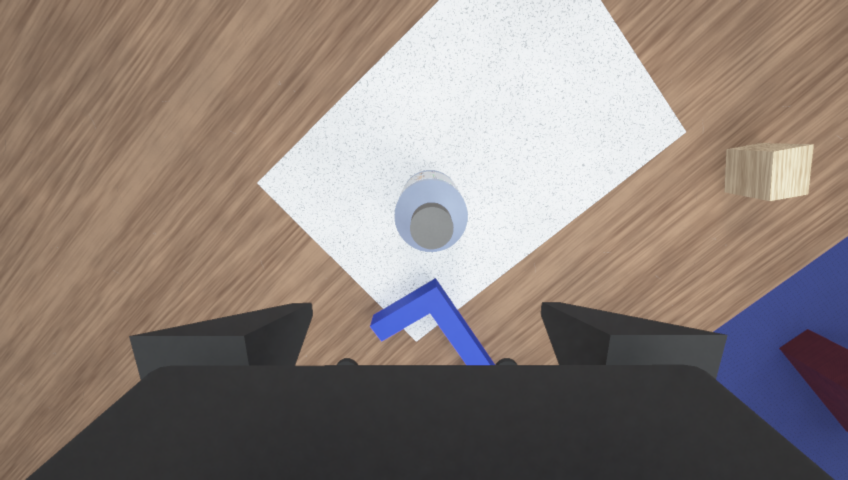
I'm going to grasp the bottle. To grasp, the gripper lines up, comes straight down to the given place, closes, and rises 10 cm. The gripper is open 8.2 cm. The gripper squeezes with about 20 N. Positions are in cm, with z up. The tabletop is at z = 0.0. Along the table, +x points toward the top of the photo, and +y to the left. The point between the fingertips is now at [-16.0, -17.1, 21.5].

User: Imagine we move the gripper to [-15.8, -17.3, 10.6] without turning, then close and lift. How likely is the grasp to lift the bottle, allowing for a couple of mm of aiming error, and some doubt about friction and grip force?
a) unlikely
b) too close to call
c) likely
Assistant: c

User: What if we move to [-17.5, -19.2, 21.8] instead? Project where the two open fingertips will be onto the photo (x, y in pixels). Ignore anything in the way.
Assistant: [371, 351] and [598, 351]

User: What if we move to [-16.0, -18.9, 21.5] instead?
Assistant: [362, 308] and [590, 308]

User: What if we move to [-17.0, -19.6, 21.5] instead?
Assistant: [383, 334] and [607, 334]

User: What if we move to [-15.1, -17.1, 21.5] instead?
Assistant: [310, 285] and [543, 284]
